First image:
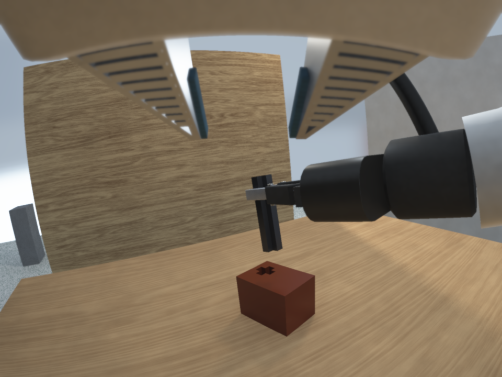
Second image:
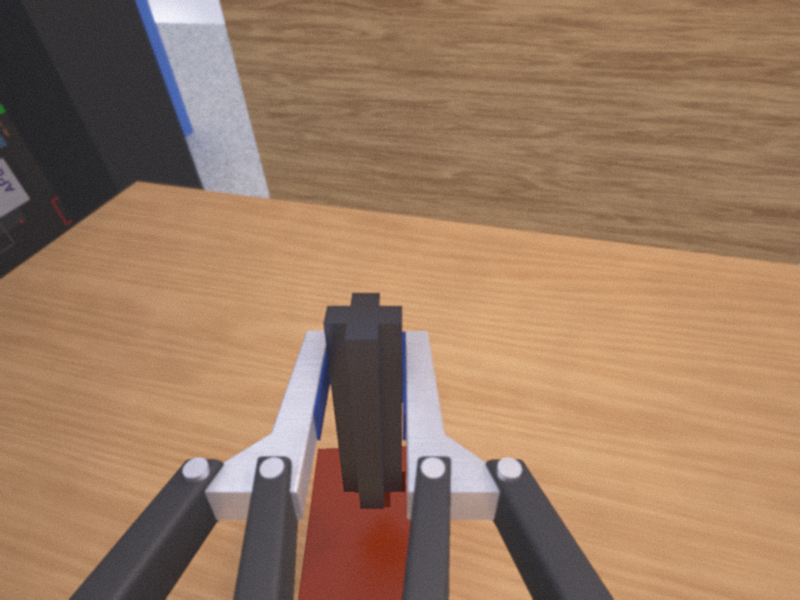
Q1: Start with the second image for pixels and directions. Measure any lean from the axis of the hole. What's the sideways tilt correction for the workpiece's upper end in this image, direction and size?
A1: Left, 3°
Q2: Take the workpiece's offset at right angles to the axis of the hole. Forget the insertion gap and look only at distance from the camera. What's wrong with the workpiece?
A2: Too close to the camera.
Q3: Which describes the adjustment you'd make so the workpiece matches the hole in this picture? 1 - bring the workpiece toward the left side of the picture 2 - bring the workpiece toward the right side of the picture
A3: 2
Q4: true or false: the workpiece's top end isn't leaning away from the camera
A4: false
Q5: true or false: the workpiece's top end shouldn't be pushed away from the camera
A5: true
